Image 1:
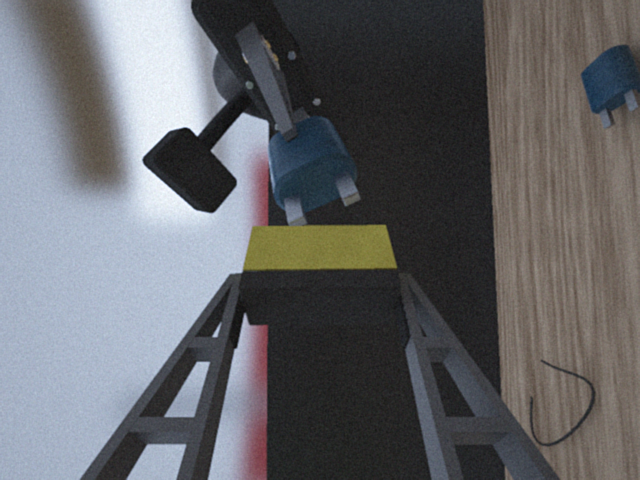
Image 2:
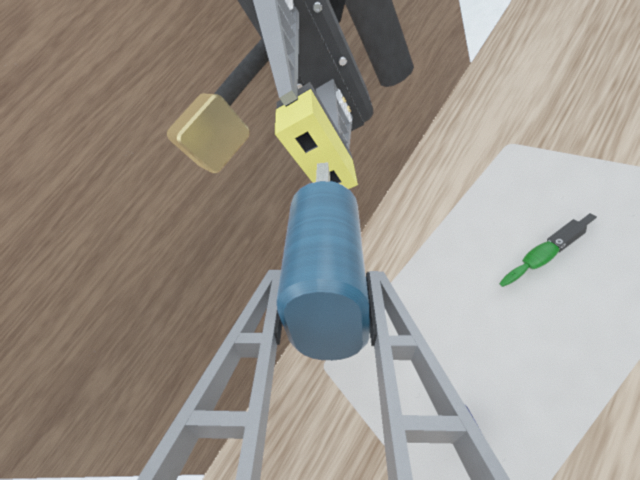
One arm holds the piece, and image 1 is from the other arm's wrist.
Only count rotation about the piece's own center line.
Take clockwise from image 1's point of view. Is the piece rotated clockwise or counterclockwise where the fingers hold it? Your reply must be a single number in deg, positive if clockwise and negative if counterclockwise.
7
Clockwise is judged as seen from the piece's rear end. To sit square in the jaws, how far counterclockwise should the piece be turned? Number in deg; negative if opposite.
-7
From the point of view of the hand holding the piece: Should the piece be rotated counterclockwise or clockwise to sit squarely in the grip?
Clockwise
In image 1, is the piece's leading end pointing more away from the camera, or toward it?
Toward
